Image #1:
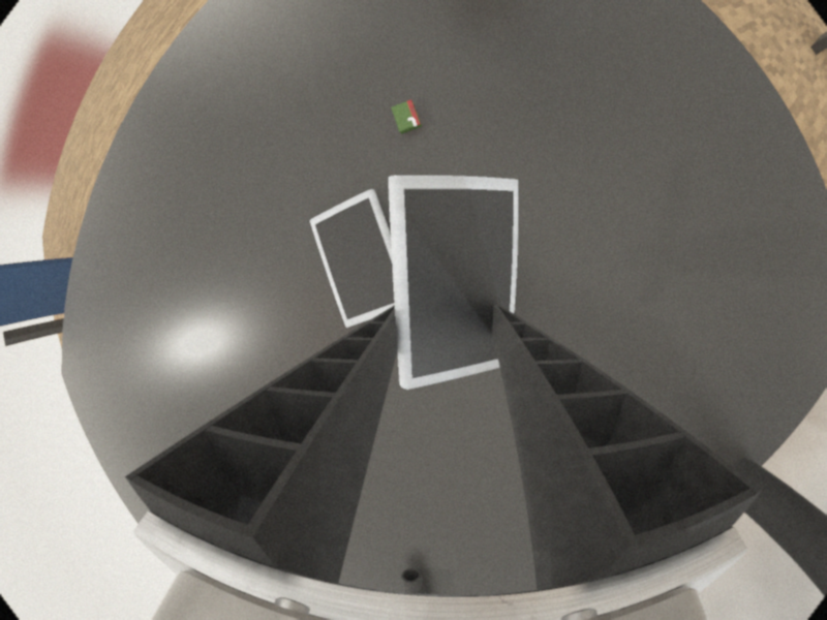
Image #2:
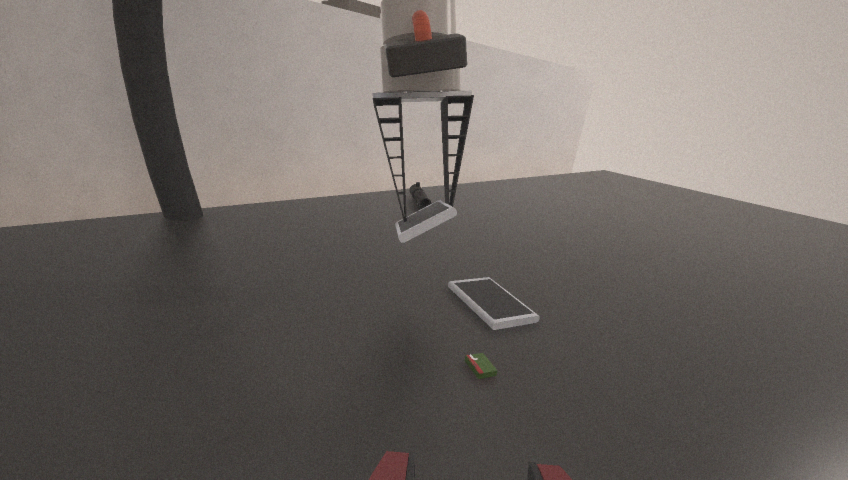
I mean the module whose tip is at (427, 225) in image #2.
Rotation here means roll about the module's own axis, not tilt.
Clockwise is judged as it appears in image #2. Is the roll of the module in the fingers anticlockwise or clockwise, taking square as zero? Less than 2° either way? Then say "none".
Anticlockwise
